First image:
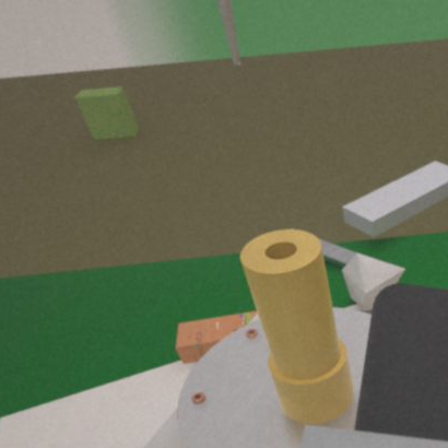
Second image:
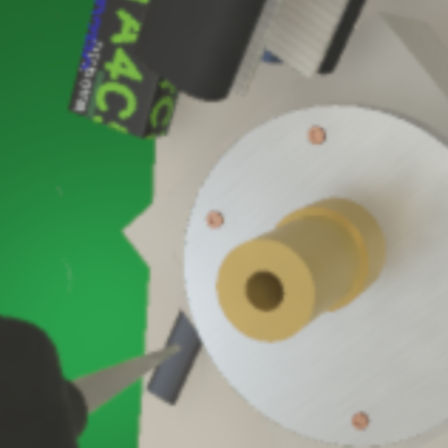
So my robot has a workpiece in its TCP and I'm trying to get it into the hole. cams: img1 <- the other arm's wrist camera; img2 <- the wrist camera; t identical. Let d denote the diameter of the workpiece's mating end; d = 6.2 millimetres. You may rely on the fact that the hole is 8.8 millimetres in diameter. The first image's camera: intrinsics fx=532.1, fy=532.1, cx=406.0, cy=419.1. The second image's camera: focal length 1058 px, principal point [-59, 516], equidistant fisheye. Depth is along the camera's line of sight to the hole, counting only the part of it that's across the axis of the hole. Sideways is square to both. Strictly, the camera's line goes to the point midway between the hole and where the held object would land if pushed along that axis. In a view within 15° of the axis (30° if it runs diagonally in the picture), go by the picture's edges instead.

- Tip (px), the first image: [237, 64]
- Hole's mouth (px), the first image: [281, 250]
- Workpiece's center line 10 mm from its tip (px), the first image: [225, 6]
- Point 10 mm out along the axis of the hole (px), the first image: [272, 216]
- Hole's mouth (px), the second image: [264, 291]
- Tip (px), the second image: [176, 347]
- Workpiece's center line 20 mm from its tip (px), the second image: [121, 375]
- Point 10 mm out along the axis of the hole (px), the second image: [248, 300]
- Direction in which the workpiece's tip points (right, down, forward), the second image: [0.62, -0.36, 0.70]
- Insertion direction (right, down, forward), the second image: [0.59, -0.38, 0.72]
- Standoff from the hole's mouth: 0.0437 m
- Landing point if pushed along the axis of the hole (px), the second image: [260, 296]
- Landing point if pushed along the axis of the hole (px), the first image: [282, 247]
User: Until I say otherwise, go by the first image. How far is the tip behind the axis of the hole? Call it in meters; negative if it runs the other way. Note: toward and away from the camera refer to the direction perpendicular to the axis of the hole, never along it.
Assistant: +0.0015
